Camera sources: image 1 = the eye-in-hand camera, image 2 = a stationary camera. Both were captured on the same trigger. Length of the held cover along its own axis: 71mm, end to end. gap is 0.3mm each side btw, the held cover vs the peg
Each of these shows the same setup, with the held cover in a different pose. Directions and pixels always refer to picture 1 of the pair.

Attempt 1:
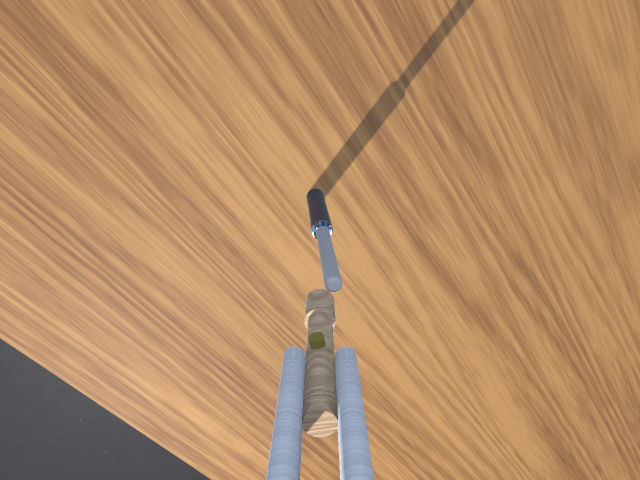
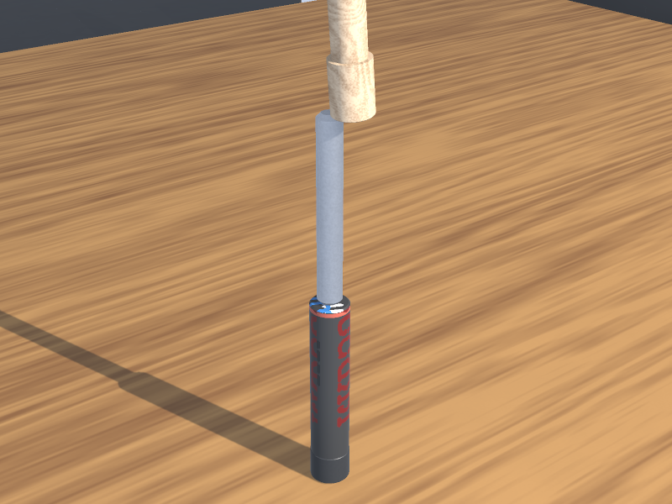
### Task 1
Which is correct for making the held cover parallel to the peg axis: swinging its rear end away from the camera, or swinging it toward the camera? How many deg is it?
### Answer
Away, 4°
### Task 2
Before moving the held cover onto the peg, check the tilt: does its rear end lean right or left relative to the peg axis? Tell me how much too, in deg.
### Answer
Left, 4°
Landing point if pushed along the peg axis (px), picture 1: (319,298)

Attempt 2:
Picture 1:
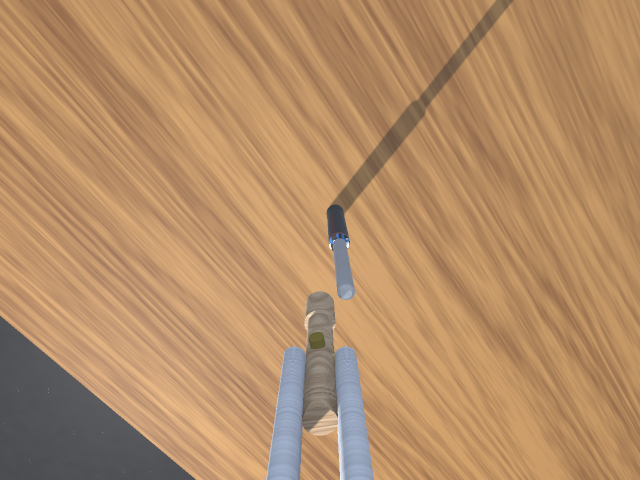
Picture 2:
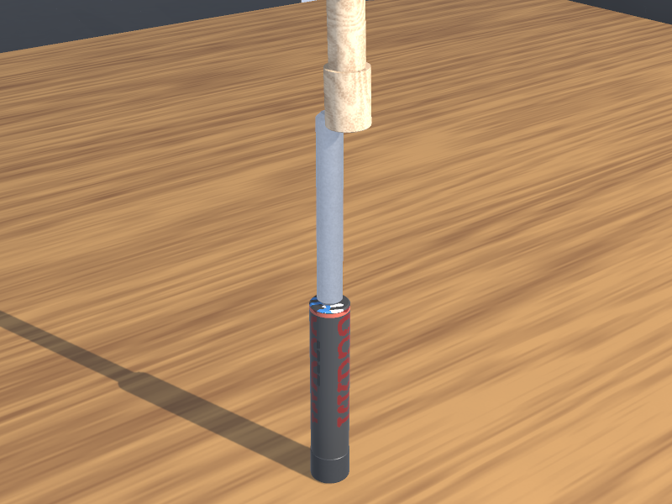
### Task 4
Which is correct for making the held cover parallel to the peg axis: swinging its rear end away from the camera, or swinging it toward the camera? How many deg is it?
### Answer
Away, 2°
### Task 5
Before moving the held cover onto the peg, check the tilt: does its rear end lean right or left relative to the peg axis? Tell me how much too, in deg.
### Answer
0°
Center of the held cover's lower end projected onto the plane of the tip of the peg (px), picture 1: (320,303)
